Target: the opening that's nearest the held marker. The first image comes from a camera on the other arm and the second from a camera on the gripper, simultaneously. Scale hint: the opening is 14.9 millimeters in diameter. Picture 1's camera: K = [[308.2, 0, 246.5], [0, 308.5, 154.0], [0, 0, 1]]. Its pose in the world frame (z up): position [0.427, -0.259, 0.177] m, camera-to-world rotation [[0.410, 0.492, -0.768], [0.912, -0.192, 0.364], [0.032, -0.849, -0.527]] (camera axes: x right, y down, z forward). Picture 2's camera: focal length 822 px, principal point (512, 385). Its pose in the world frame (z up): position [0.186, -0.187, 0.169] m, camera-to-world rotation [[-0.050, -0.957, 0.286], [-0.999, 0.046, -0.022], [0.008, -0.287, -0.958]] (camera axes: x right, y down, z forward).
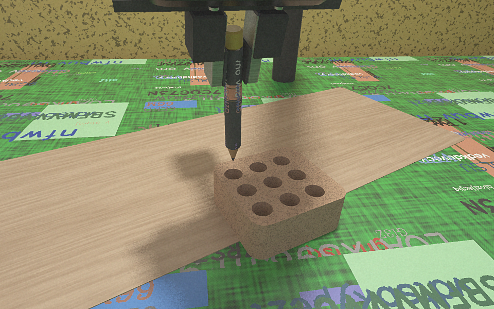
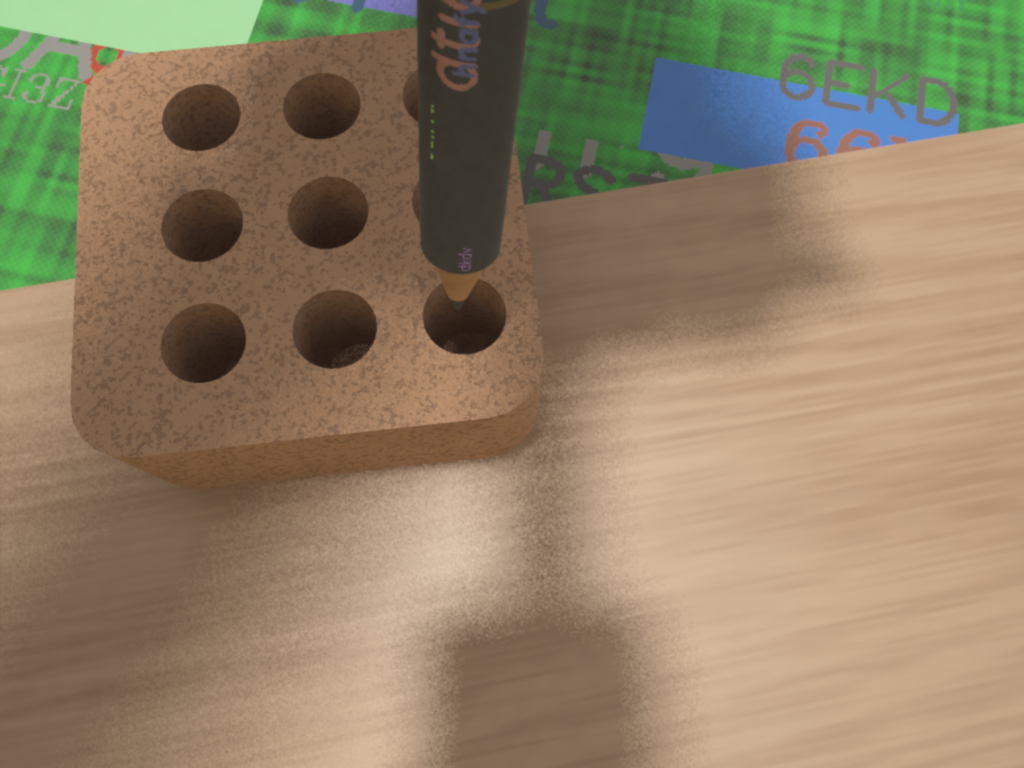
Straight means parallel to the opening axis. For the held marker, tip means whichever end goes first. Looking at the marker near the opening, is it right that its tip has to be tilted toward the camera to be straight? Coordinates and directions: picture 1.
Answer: Yes
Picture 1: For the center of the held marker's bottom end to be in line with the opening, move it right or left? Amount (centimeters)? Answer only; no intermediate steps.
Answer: 0.04 cm right
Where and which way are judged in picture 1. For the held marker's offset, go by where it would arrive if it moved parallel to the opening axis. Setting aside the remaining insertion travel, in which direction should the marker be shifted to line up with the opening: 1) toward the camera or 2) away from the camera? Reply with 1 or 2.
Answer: 1
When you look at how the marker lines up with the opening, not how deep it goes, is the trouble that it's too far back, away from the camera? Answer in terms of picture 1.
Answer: Yes
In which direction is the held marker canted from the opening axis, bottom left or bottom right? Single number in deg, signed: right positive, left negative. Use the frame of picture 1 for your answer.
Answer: 0
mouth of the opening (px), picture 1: (233, 173)
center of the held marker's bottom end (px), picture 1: (233, 160)
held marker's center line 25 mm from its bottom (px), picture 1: (233, 136)
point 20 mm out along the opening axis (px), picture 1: (233, 152)
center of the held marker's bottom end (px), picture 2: (457, 307)
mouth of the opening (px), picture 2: (464, 314)
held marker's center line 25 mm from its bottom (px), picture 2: (462, 204)
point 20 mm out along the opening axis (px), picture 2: (458, 267)
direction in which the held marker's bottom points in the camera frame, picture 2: [-0.09, 0.48, 0.88]
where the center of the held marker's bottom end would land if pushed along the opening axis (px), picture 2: (460, 330)
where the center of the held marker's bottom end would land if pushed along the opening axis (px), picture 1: (233, 171)
